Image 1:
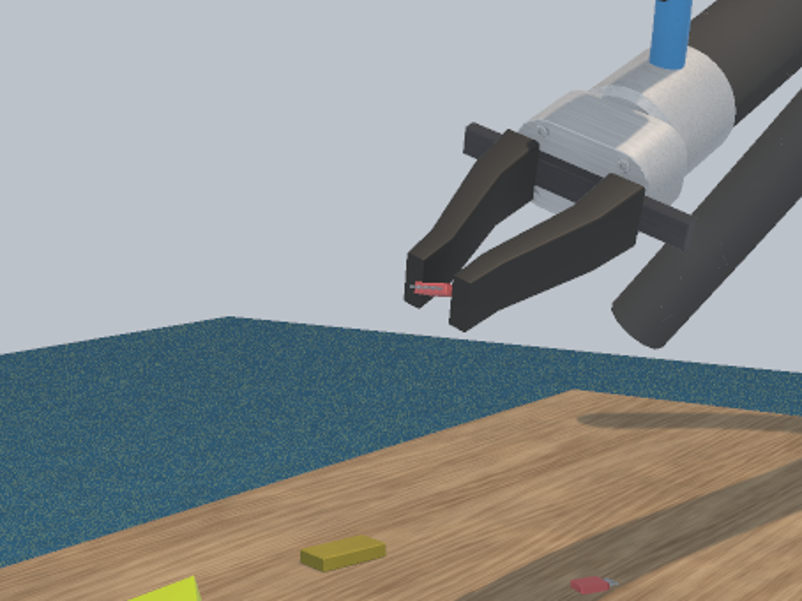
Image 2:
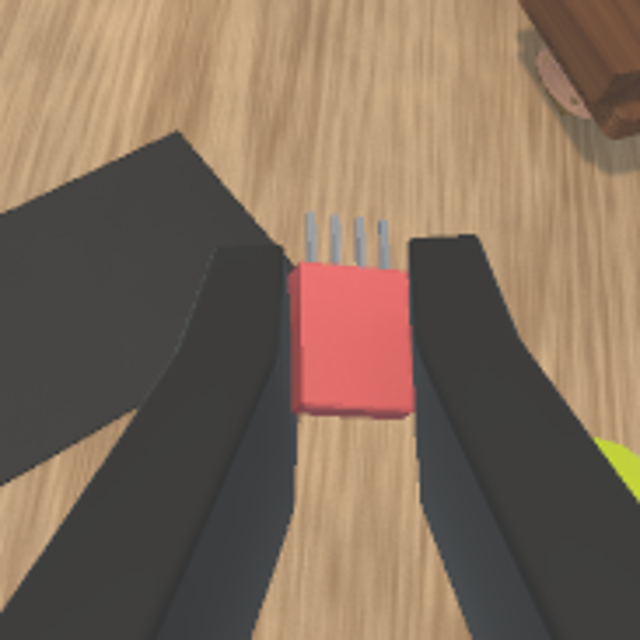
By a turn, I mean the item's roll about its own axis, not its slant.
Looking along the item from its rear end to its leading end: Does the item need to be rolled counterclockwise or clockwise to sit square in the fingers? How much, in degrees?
counterclockwise, 22°
